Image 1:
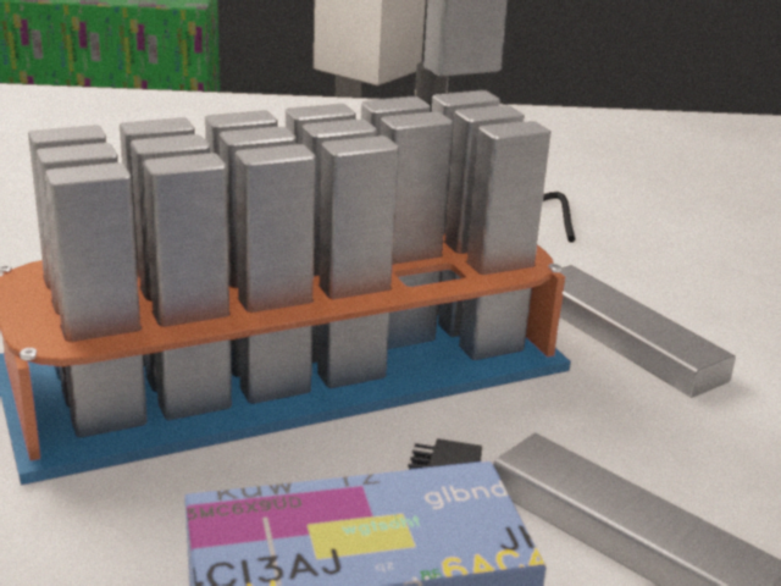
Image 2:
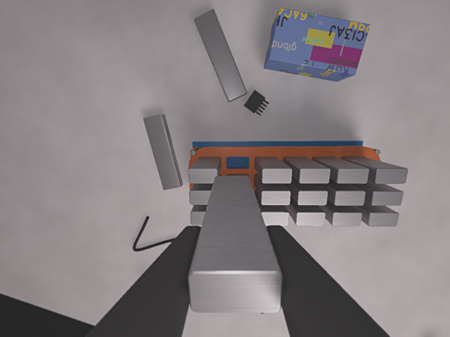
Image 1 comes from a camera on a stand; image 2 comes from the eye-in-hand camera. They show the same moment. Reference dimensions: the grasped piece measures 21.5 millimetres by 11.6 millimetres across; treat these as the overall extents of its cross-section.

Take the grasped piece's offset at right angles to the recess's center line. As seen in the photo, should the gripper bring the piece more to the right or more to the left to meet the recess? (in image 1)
It should bring it more to the left.
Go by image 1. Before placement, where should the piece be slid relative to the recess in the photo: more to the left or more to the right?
It should be slid more to the left.
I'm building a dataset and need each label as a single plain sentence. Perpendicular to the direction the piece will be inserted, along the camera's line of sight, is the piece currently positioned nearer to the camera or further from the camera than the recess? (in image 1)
It is positioned further from the camera.
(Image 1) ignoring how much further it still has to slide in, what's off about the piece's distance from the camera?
it's too far
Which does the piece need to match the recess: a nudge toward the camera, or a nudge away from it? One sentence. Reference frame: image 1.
It needs a nudge toward the camera.
